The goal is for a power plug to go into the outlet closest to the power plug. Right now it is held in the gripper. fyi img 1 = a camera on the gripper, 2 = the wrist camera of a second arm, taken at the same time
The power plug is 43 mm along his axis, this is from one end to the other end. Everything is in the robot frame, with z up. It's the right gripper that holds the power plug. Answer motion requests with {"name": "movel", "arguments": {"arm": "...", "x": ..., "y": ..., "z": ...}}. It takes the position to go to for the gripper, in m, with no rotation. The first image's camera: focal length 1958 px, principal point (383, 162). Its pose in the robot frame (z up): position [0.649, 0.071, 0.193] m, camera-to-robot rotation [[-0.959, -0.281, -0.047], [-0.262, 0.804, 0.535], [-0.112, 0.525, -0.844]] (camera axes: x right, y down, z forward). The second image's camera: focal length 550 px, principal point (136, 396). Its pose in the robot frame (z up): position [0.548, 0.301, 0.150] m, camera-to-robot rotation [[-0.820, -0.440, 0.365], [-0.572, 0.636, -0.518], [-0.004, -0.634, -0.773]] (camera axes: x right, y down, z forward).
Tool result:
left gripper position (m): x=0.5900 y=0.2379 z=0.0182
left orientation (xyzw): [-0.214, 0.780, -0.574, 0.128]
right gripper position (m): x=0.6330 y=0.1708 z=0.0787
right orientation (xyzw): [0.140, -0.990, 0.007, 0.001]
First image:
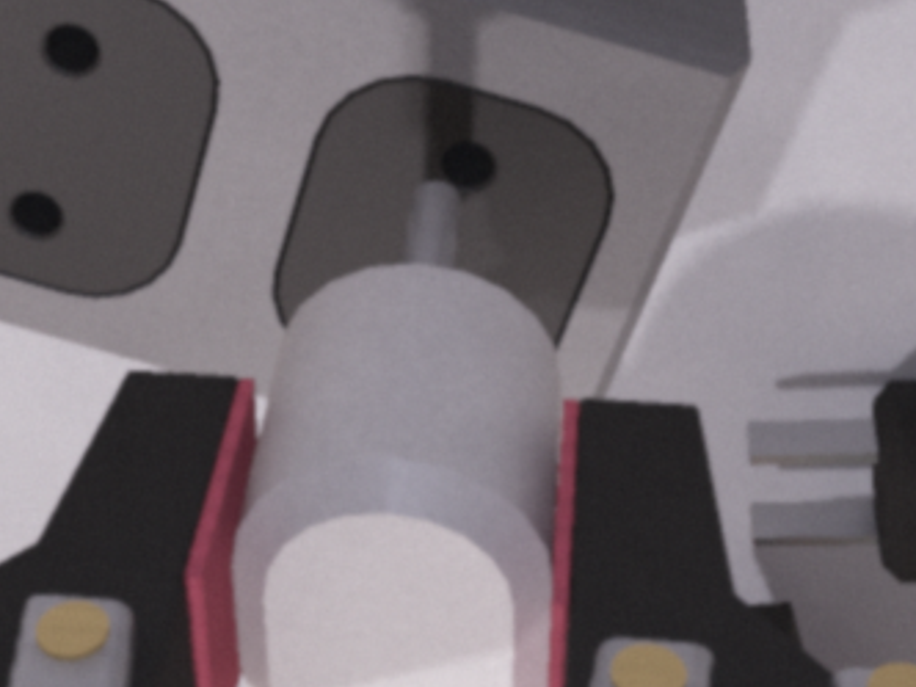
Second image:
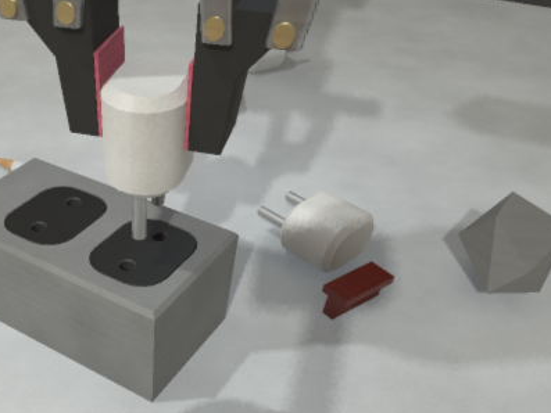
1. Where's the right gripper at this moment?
x=0.6330 y=0.1708 z=0.0787
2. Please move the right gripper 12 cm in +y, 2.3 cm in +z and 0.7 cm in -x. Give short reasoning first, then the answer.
Now at x=0.6330 y=0.1708 z=0.0787
Move by x=-0.0070 y=0.1200 z=0.0230
x: 0.6330 - 0.0070 = 0.6260
y: 0.1708 + 0.1200 = 0.2908
z: 0.0787 + 0.0230 = 0.1017
=> {"name": "movel", "arguments": {"arm": "right", "x": 0.6260, "y": 0.2908, "z": 0.1017}}
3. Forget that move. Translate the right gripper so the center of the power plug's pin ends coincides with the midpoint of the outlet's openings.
{"name": "movel", "arguments": {"arm": "right", "x": 0.6330, "y": 0.1735, "z": 0.0687}}
